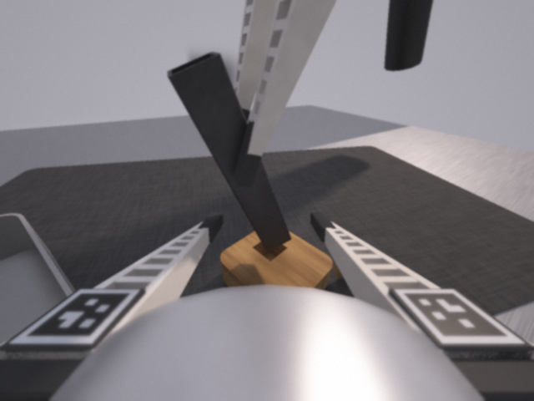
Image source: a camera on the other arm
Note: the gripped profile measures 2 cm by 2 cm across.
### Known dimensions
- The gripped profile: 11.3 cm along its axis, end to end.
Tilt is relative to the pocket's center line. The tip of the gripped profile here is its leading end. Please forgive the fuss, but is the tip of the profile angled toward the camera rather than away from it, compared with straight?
No
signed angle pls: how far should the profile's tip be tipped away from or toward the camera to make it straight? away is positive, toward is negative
-13°
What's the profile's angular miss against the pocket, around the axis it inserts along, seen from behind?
25 degrees clockwise
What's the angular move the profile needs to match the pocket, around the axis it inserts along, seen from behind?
25 degrees counterclockwise
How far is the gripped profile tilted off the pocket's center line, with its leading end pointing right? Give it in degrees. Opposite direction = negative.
18
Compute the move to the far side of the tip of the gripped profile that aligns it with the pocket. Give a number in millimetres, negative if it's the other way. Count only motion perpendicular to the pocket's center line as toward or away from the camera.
7.6
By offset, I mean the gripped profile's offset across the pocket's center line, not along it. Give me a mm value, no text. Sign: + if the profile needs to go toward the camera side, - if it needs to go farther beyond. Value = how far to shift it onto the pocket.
-7.6
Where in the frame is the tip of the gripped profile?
[274, 236]
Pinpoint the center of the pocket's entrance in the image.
[270, 247]
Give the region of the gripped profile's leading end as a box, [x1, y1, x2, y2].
[257, 221, 292, 253]
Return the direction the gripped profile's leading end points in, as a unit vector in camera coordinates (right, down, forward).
[0.30, 0.69, 0.66]
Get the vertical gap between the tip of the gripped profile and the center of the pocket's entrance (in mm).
19.6
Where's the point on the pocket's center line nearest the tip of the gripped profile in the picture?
[271, 229]
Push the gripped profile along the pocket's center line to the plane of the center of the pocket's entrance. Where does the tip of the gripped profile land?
[273, 254]
